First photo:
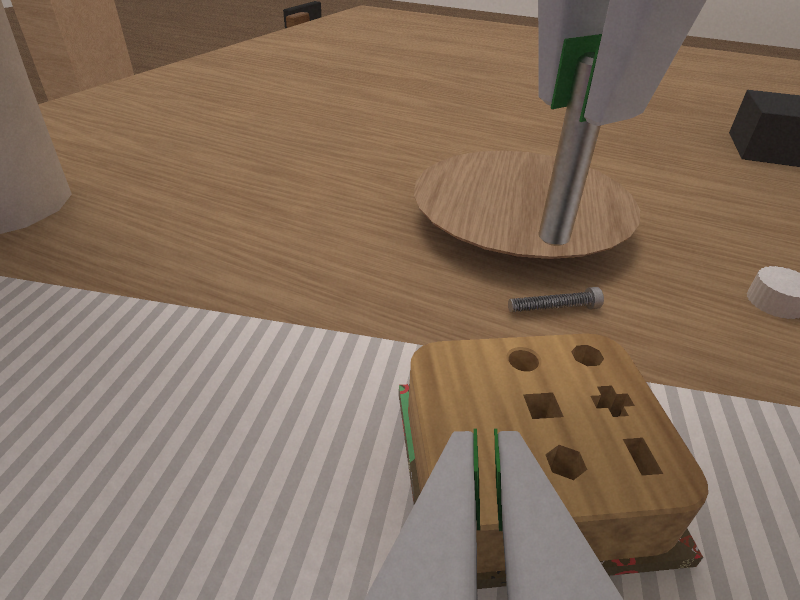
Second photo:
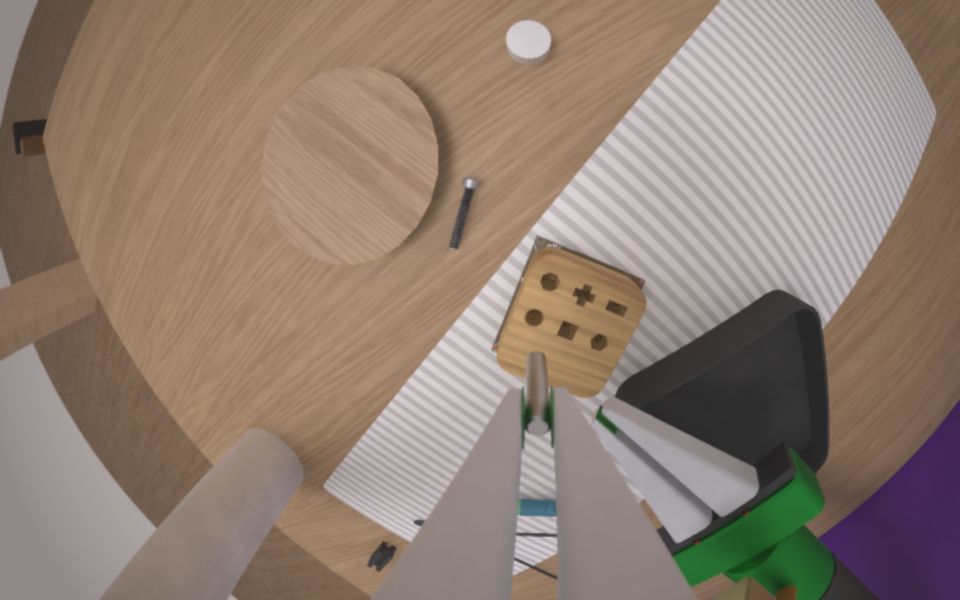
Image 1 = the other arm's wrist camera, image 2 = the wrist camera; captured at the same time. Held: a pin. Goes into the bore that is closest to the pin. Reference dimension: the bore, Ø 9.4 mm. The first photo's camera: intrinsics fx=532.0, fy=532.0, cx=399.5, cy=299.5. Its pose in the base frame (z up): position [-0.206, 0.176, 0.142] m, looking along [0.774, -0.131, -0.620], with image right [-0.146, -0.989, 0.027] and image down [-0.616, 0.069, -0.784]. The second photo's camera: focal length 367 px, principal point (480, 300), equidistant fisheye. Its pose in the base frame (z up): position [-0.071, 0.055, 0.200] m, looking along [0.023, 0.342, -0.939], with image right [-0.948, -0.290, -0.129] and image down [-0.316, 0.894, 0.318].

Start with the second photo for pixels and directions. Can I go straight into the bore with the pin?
Yes. It's lined up and straight, so push it straight in.
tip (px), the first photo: (553, 239)
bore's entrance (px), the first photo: (524, 359)
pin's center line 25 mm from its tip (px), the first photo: (576, 146)
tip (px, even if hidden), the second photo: (536, 358)
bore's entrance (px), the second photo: (534, 318)
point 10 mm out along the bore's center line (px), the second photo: (534, 325)
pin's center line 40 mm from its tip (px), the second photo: (537, 419)
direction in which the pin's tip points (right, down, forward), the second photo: [0.12, -0.32, 0.94]
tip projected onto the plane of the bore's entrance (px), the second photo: (535, 318)
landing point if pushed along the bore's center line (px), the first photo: (524, 360)
